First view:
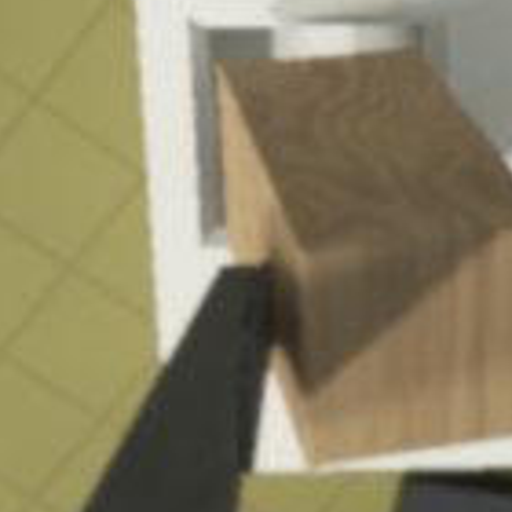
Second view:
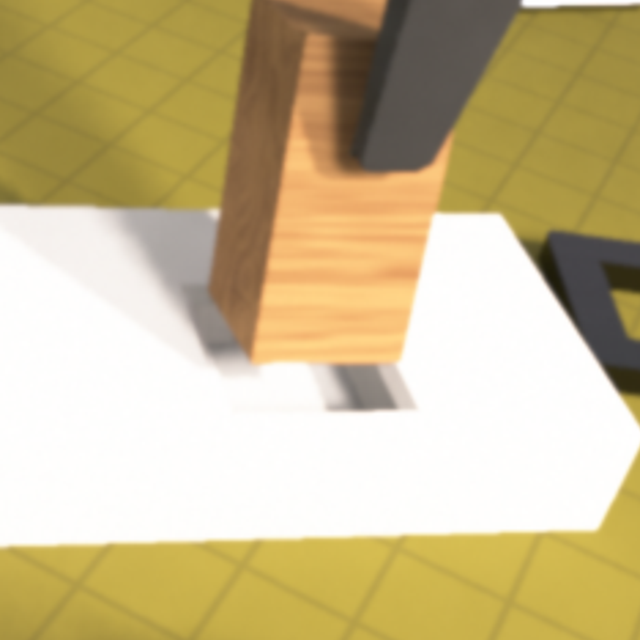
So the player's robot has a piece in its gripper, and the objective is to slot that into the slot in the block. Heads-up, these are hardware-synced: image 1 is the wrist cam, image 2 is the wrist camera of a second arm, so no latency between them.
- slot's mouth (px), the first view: (320, 134)
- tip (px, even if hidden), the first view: (320, 146)
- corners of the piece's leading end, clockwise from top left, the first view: (221, 66), (411, 49), (411, 221), (231, 241)
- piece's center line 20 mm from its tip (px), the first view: (360, 221)
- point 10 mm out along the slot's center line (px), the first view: (320, 170)
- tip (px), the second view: (301, 327)
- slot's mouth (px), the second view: (295, 345)
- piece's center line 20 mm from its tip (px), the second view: (324, 200)
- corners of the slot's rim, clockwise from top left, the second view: (194, 292), (350, 293), (404, 402), (234, 404)
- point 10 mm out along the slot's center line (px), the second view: (311, 291)
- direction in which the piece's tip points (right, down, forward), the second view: [-0.10, 0.89, 0.45]
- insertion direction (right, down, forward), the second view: [-0.13, 0.78, 0.61]
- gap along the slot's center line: 3.4 mm
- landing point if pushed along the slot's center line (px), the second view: (296, 345)
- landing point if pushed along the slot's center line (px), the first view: (320, 135)
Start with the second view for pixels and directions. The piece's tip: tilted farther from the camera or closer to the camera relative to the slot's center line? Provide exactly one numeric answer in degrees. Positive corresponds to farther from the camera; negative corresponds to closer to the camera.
-10
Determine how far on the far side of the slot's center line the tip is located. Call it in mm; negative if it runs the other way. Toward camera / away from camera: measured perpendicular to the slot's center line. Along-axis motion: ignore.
0.0
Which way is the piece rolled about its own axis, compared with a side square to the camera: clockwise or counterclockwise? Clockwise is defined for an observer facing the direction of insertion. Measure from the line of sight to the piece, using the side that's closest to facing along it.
counterclockwise
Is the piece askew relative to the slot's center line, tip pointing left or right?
right
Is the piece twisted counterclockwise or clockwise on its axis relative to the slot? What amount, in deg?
1° counterclockwise
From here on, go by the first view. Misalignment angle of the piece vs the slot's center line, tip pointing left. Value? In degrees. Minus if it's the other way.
11
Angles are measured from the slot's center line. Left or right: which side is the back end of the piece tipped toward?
Right
